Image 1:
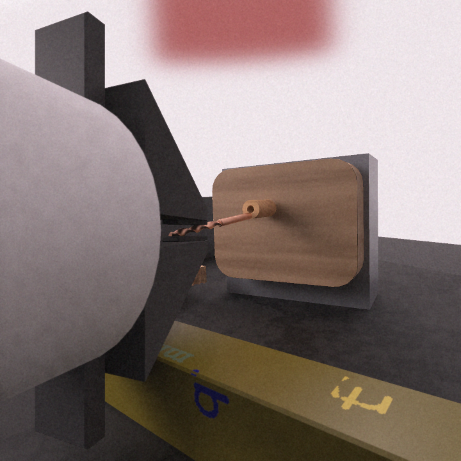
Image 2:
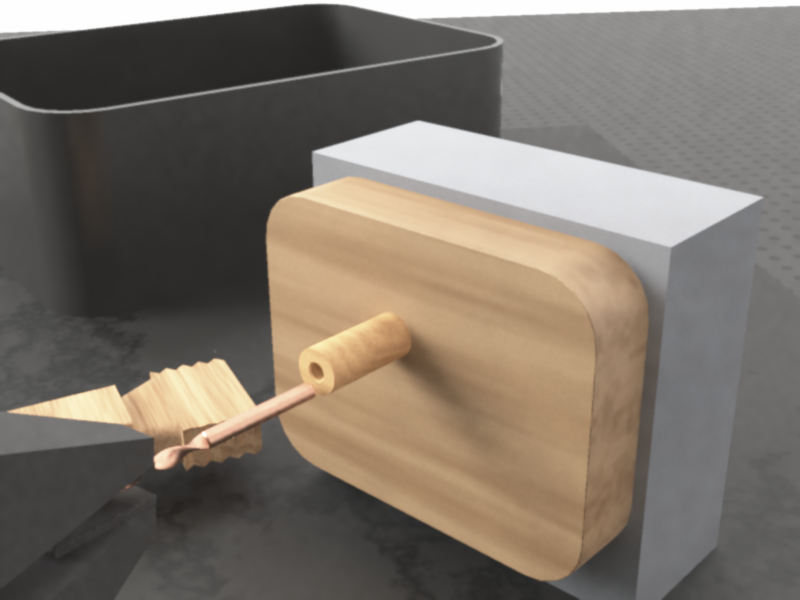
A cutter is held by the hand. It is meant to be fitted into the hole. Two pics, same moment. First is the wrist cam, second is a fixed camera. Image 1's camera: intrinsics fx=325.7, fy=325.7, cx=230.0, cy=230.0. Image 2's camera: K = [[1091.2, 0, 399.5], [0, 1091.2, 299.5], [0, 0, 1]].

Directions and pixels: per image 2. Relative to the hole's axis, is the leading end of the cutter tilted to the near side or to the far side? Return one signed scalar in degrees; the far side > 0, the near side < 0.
-10
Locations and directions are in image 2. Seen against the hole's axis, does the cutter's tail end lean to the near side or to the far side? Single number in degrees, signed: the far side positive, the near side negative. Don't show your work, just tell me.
+10
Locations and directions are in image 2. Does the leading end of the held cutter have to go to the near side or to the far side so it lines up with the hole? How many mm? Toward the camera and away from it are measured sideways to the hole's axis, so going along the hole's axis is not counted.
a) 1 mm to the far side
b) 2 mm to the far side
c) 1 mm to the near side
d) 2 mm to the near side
d
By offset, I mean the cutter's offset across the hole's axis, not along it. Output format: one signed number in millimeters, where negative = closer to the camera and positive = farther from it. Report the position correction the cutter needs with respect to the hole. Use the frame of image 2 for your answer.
-2
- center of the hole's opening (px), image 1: [250, 209]
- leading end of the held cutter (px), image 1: [249, 215]
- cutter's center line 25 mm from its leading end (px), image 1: [216, 223]
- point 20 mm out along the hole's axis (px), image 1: [230, 210]
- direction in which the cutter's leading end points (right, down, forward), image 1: [0.62, -0.18, 0.76]
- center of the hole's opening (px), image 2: [316, 372]
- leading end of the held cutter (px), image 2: [311, 389]
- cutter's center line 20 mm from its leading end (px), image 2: [220, 433]
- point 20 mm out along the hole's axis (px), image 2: [233, 412]
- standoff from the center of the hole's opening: 1 mm
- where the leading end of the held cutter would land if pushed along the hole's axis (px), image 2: [317, 386]
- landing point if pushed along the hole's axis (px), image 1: [251, 215]
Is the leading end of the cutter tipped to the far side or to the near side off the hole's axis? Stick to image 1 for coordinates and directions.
near side
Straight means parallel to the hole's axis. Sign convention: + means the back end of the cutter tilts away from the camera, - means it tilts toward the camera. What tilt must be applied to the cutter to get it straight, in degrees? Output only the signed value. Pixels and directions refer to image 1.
-8
